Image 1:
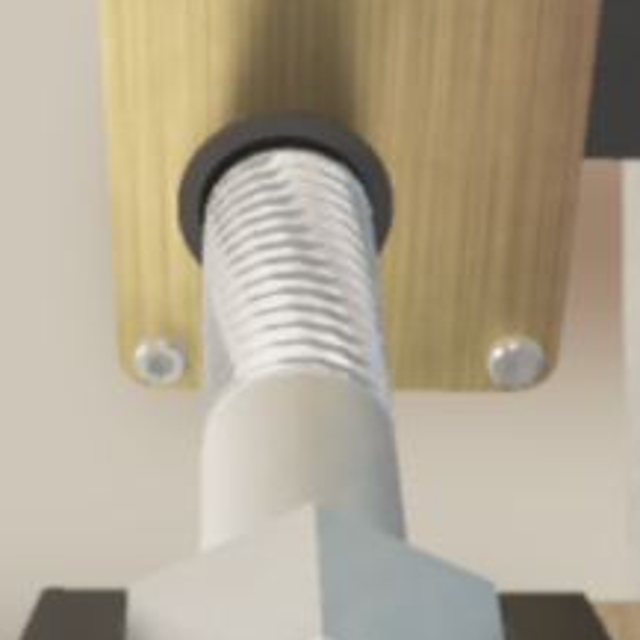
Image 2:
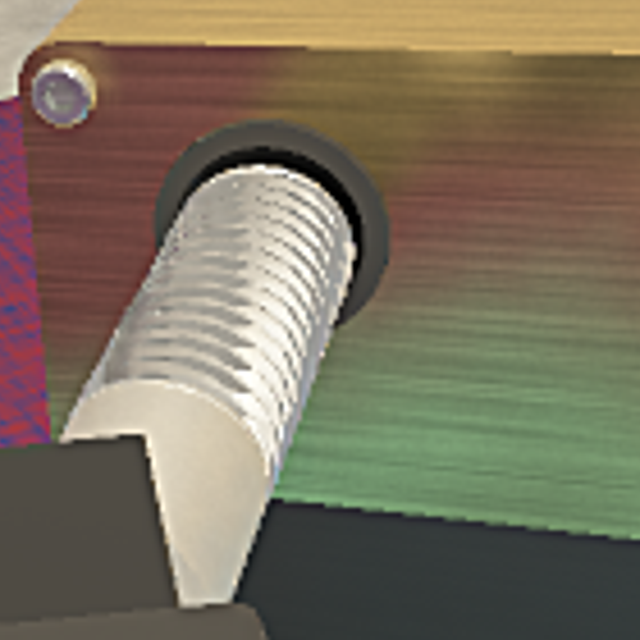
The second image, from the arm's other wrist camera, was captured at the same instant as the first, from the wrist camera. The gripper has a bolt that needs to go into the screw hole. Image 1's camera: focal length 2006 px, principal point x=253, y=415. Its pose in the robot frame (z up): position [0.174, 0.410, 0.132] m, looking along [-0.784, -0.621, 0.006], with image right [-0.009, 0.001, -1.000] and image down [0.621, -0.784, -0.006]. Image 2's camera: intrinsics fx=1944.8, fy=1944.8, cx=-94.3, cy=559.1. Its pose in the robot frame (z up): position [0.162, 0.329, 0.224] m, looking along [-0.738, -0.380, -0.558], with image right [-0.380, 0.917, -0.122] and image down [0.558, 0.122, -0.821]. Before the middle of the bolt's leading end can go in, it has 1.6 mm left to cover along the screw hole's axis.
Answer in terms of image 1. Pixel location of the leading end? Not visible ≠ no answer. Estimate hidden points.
x=287, y=218
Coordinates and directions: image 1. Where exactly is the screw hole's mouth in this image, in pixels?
x=285, y=211
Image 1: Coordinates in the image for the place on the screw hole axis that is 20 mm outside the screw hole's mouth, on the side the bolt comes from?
x=285, y=308
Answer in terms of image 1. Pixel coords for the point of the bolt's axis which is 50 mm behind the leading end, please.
x=300, y=479
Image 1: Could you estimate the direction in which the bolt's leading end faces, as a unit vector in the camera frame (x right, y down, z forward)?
[-0.01, -0.59, 0.81]
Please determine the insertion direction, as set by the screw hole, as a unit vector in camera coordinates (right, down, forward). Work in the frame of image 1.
[0.01, -0.62, 0.78]
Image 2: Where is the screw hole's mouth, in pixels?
x=268, y=236
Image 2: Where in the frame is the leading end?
x=265, y=245
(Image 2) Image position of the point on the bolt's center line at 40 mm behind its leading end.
x=176, y=443
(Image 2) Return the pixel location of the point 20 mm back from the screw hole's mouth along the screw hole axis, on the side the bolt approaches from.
x=220, y=322
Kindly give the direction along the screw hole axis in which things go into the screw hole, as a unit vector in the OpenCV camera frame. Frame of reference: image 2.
[0.38, -0.56, 0.74]
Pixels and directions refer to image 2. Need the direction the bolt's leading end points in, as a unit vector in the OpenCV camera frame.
[0.34, -0.58, 0.74]
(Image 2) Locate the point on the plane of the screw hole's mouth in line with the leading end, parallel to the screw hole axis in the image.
x=268, y=238
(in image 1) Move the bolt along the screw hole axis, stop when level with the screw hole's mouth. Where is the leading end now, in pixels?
x=287, y=211
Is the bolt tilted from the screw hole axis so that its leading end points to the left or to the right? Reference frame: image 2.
Left
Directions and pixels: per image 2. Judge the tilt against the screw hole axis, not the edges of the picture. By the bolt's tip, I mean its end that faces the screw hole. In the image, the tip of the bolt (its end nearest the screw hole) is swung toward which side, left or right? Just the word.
left
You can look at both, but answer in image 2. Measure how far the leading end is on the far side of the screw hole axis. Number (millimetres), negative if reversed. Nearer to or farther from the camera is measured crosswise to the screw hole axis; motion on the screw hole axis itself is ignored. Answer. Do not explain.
0.2
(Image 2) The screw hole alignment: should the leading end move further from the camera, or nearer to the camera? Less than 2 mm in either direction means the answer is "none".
none
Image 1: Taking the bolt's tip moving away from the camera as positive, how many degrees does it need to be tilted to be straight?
-2°
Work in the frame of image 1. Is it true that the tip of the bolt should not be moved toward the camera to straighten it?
No
